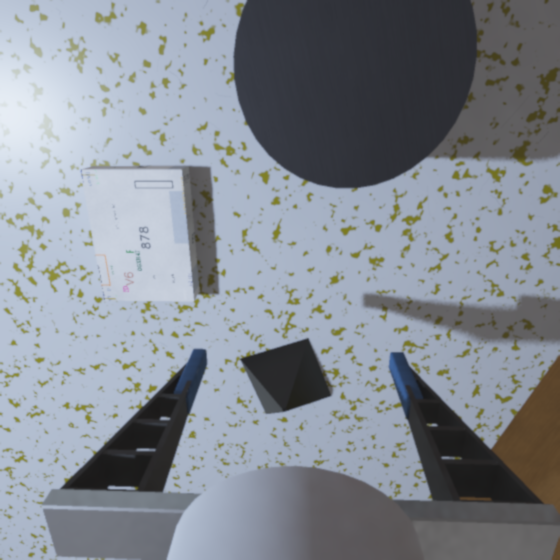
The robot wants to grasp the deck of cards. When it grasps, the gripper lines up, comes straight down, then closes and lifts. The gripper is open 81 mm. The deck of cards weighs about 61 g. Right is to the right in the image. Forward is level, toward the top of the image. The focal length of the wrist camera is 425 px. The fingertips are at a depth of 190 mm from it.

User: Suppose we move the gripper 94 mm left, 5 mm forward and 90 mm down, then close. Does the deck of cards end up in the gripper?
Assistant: Yes

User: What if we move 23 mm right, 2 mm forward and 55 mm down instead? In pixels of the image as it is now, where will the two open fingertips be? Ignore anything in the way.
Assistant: (266, 302) and (411, 303)

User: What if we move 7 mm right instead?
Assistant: (221, 356) and (403, 360)

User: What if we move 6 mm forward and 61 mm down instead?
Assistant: (227, 289) and (369, 291)
